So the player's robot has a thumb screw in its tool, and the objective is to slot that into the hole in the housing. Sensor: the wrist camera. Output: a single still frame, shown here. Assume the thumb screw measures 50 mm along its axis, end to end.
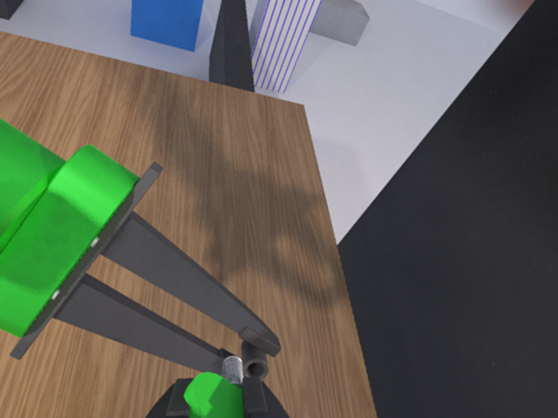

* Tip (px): [232, 364]
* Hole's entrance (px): [255, 371]
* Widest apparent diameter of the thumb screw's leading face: 20 px
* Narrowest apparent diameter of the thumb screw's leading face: 17 px
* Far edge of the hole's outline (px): [255, 378]
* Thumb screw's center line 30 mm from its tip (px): [233, 407]
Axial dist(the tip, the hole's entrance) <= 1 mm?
No
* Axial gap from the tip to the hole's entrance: 25.8 mm
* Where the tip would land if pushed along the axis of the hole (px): [232, 334]
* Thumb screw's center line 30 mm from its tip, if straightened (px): [232, 410]
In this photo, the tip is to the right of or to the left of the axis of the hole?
Left
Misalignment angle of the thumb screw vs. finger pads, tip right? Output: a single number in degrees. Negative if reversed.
0.0
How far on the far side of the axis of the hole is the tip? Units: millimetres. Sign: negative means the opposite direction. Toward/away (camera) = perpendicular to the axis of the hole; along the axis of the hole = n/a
-25.2
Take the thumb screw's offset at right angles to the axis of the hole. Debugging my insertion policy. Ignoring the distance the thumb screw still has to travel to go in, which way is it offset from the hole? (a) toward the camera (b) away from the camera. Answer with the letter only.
a
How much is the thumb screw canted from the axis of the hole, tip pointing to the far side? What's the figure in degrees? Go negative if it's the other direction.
3.2
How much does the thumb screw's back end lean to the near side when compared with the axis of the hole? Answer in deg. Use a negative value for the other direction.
3.2
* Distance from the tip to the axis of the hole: 27.9 mm
